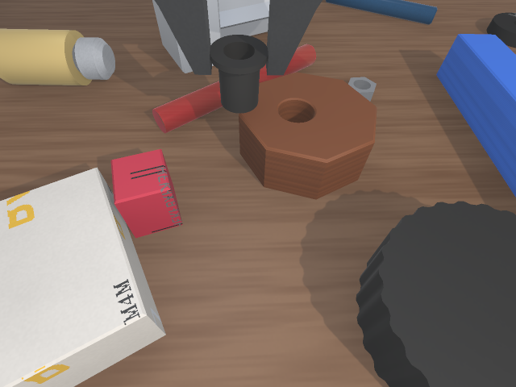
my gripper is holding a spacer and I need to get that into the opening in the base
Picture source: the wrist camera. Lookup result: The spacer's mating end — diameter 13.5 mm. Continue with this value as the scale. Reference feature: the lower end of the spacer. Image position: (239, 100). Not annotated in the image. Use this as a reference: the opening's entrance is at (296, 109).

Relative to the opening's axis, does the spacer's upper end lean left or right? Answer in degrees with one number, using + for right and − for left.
1
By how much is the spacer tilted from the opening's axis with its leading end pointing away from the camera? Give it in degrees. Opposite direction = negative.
4
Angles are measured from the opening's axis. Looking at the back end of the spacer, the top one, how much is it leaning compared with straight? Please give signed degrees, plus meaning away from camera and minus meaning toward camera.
-4°
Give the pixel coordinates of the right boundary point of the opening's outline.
(314, 110)
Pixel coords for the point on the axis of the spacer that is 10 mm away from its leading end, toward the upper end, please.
(239, 76)
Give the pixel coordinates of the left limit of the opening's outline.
(278, 108)
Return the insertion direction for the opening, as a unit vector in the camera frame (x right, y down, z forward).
[-0.02, 0.61, 0.79]
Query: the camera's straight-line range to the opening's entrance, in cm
11.5 cm
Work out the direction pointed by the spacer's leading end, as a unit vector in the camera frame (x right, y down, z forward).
[-0.04, 0.56, 0.83]
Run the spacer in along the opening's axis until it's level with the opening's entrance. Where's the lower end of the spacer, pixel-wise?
(239, 108)
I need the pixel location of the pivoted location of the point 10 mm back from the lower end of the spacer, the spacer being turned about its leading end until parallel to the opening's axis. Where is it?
(238, 75)
